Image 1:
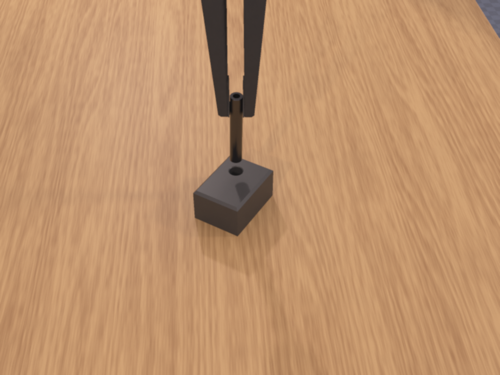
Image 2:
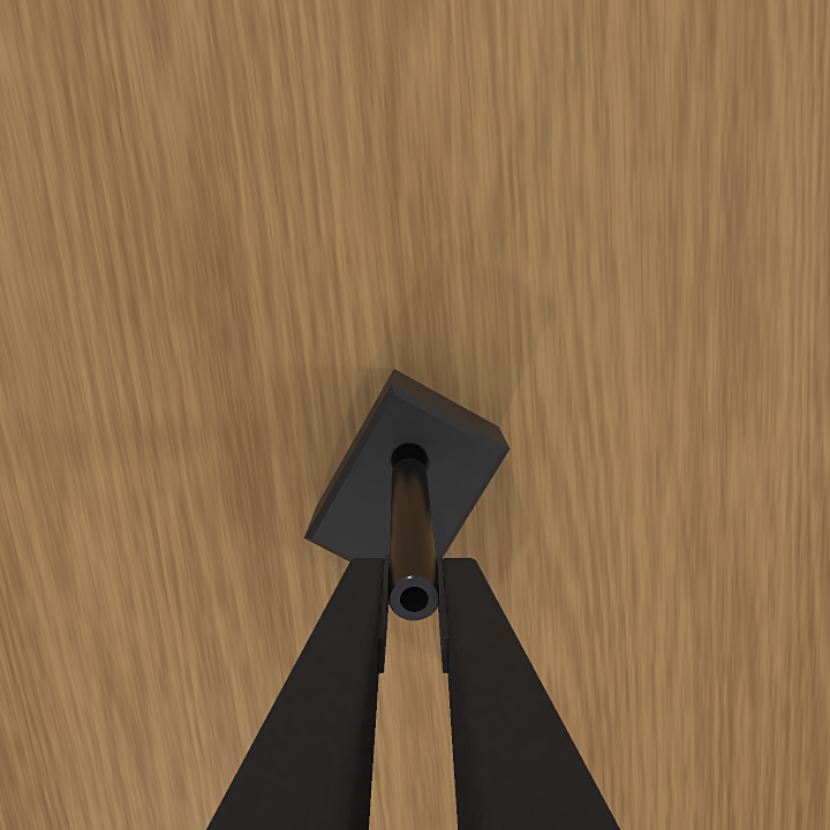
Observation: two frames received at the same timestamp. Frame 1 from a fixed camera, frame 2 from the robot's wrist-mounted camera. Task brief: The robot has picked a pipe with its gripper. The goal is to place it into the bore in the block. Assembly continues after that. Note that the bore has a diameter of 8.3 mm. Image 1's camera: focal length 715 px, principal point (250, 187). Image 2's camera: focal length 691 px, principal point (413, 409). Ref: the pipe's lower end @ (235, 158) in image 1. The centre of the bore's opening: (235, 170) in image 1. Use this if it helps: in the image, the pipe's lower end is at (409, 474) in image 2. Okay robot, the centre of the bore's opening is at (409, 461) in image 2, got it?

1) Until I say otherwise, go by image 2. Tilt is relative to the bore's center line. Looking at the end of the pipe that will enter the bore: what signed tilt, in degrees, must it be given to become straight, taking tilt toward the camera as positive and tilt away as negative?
-4.1°

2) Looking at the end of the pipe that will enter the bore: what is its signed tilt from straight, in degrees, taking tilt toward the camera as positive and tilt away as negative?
4.1°

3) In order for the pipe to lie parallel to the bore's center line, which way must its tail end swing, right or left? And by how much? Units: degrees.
Left, 1.2°

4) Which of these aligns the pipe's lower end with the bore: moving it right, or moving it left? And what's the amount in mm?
Left, 0.1 mm

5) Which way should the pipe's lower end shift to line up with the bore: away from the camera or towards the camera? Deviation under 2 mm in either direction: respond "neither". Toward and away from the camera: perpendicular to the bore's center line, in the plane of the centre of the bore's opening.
neither

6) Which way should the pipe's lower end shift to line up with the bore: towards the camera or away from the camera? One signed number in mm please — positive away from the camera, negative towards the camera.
0.0
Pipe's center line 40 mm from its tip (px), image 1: (236, 106)
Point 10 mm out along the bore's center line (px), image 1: (235, 158)
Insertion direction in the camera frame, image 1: [0.00, 0.74, 0.67]
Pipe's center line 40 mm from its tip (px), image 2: (413, 572)
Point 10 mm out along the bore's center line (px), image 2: (409, 475)
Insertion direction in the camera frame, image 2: [0.00, -0.22, 0.98]
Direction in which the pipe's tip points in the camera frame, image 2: [-0.02, -0.29, 0.96]
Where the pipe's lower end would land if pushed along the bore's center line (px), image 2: (409, 461)
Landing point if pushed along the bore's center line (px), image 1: (236, 170)
